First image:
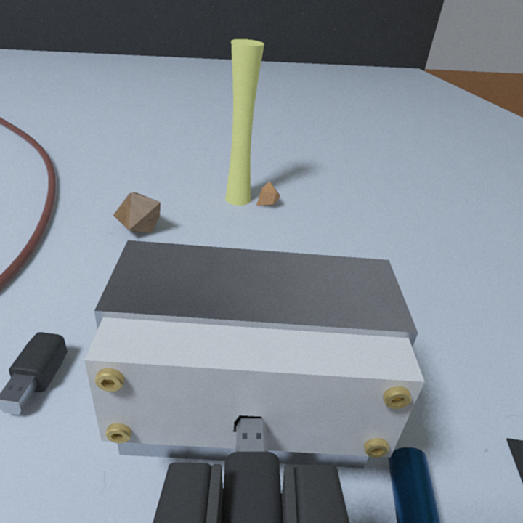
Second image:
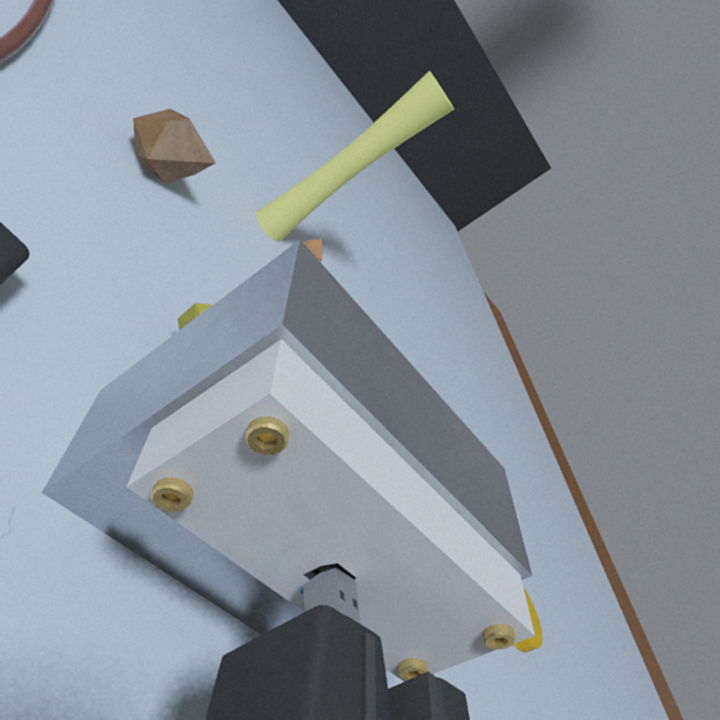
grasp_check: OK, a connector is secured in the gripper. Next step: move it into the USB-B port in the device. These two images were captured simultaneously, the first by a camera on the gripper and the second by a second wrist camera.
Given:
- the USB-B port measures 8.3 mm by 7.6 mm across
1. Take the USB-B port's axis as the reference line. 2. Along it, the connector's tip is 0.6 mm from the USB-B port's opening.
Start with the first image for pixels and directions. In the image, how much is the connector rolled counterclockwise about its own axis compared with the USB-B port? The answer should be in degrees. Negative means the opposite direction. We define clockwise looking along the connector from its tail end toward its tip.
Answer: 4

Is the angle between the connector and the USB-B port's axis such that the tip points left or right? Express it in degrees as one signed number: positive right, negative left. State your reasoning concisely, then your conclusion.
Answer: Tip at (251, 427)
20 mm back along its center line: (252, 499)
If it were straight, that would be at (249, 505)
The difference has a component of 2.3 px right
At about 4.42 px/mm, that's 2.3 / 4.42 = 0.5 mm
Its tail end leans asin(0.5 / 20) = 1° that way, so its tip points left
Answer: -1

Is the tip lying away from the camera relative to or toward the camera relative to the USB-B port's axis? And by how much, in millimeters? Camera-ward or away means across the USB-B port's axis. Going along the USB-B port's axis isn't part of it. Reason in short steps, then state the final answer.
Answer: The first image: tip at (251, 427), USB-B port at (249, 424)
The second image: tip at (331, 583), USB-B port at (331, 577)
Let g be the gap along the axis, d the offset away from the first image's camera, and s the offset to the right in the first image
s ≈ 0.6 mm
In the first image it looks 0.8 mm out along the axis: 0.82 g + 0.57 d = 0.8
In the second image it looks 0.1 mm across the axis (right is positive): -0.72 d + 0.7 s = 0.1
Solving: g = 0.7 mm, d = 0.4 mm
Answer: 0.4 mm away

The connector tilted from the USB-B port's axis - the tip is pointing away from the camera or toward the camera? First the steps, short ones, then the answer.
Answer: If it were straight, the connector would be seen about 56° from end-on
It's seen about 49° from end-on
Its tail end leans 56 - 49 = 7° toward the camera, so its tip points away from the camera
Answer: away

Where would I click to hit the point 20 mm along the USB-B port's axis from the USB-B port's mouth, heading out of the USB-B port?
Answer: (246, 501)

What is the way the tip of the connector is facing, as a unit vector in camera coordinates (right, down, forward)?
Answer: [-0.02, -0.48, 0.88]

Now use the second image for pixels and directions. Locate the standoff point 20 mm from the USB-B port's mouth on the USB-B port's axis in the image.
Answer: (326, 684)

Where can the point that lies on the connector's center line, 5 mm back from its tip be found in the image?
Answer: (333, 605)

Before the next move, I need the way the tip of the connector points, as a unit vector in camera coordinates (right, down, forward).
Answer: [-0.10, -0.53, 0.84]

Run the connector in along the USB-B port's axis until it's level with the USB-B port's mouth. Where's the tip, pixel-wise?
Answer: (332, 580)

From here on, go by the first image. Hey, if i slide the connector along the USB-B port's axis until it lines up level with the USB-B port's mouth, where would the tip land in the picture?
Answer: (251, 425)
